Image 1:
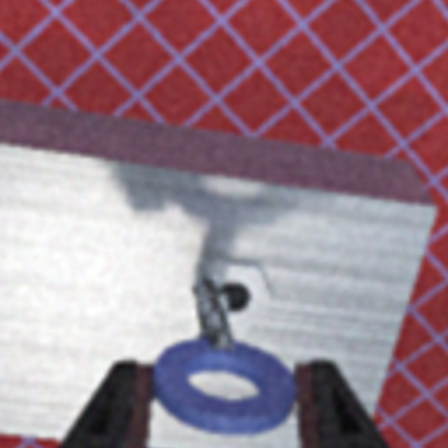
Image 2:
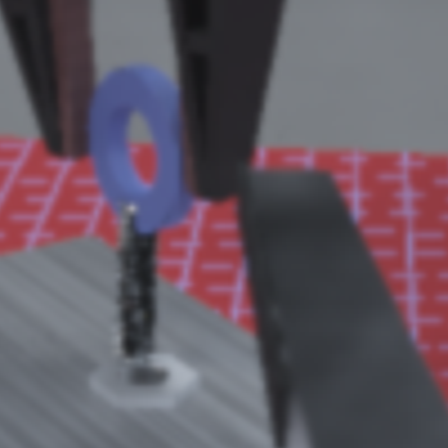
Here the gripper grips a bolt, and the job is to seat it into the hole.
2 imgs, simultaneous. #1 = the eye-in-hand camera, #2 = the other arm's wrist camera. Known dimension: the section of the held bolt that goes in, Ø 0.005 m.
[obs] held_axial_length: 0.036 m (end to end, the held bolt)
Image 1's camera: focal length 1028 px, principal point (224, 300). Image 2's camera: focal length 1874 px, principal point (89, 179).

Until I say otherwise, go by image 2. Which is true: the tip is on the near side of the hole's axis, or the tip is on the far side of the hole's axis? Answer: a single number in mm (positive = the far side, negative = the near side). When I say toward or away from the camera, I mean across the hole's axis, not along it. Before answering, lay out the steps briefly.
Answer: Image 2: tip at (134, 353), hole at (144, 374)
Image 1: tip at (207, 290), hole at (232, 297)
Let g be the gap along the axis, d the offset away from image 2's camera, and s the offset to the right in image 2
s ≈ -1.2 mm
In image 2 it looks 2.6 mm out along the axis: 0.9 g + 0.44 d = 2.6
In image 1 it looks -1.7 mm out along the axis: 0.51 g - 0.65 d - 0.56 s = -1.7
Solving: g = 0.8 mm, d = 4.3 mm
Answer: +4.3
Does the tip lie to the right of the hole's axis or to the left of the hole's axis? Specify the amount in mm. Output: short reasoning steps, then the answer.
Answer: Tip at (134, 353), hole at (144, 374)
Gap along the axis ≈ 0.8 mm
Pushed straight in, it lands at (134, 359)
Its miss has a component of 9.9 px left
Scale that way ≈ 8.42 px/mm
Offset = 9.9 / 8.42 = 1.2 mm
Answer: Left, 1.2 mm
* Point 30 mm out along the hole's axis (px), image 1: (248, 412)
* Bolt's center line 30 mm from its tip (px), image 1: (226, 401)
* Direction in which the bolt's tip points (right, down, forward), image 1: [-0.10, -0.49, 0.87]
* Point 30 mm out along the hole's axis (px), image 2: (144, 133)
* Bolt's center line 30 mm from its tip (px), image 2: (143, 116)
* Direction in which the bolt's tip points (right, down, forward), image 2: [-0.02, 0.93, 0.36]
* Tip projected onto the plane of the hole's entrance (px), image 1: (207, 287)
